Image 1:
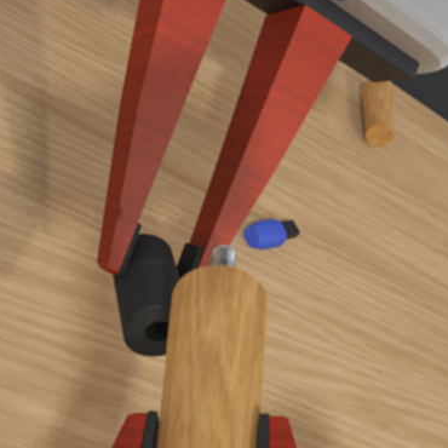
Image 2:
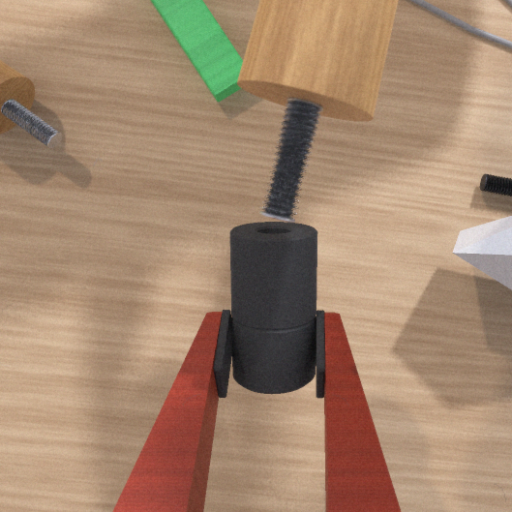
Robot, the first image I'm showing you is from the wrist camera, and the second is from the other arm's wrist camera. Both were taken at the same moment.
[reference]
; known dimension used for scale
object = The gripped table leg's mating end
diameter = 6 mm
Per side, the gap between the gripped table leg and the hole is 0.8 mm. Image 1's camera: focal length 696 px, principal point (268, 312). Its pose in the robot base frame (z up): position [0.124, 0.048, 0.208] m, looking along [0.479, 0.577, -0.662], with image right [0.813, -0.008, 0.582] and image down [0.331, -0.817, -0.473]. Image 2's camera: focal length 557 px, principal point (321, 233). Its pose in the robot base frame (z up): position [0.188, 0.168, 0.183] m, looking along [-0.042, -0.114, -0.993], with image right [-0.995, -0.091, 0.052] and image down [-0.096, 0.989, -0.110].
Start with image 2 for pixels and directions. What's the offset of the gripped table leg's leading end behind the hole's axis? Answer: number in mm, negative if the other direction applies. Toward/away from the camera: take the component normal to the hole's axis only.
-35
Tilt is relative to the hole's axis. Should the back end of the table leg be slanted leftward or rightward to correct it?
It should be slanted leftward.
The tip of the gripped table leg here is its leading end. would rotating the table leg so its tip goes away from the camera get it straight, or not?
yes
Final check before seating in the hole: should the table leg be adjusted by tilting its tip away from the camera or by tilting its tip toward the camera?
It should be adjusted by tilting its tip 7° away from the camera.
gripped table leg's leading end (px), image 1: (224, 254)
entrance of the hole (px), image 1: (158, 332)
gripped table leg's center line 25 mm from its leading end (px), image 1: (218, 323)
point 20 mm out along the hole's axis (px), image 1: (170, 384)
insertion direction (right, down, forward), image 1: [-0.26, -0.65, 0.71]
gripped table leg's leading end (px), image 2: (277, 218)
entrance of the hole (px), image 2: (274, 229)
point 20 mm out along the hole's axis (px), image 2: (273, 138)
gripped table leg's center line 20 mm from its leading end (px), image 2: (308, 91)
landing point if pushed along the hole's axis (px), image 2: (277, 276)
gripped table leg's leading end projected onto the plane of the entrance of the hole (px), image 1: (216, 232)
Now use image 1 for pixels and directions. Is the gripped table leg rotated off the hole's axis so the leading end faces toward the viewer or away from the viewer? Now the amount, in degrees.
3° away
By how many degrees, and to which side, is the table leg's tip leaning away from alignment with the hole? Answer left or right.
15 degrees, right
